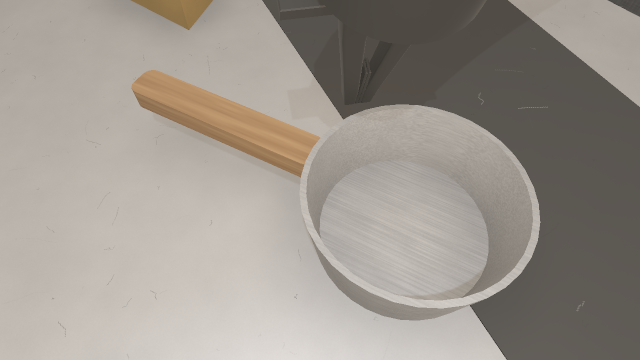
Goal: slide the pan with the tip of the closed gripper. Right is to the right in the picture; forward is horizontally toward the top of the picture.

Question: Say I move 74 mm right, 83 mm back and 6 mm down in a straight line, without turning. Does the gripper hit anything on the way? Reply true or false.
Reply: true
